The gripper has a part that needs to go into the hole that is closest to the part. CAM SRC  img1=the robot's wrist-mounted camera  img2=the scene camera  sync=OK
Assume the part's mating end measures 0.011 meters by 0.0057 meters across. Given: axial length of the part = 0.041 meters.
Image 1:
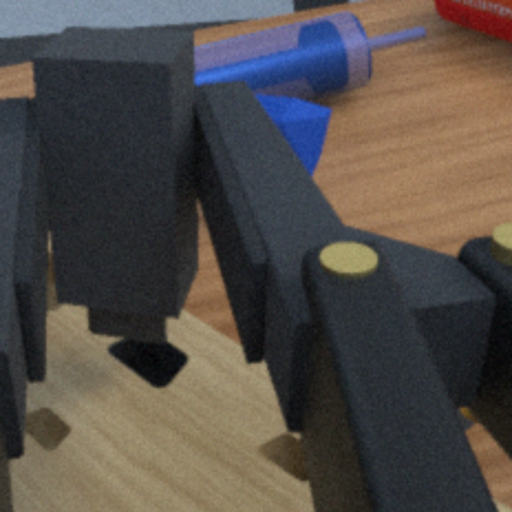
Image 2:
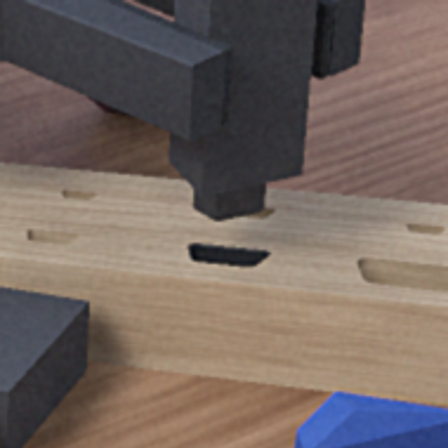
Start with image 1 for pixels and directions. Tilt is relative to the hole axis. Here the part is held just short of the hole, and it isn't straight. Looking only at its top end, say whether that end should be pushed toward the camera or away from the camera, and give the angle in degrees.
Toward the camera, 4°
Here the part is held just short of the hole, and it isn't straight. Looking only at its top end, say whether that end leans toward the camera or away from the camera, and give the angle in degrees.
Away from the camera, 4°
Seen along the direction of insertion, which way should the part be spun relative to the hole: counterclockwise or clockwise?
It should be spun clockwise.
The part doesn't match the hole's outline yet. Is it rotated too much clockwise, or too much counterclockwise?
It's rotated too much counterclockwise.
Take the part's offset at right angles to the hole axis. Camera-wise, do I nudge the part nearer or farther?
farther
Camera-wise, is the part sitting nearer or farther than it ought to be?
nearer
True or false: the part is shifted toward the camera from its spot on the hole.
True
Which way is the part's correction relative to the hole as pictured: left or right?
Right
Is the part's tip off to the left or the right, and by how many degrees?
The left, 7°
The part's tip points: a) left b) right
a
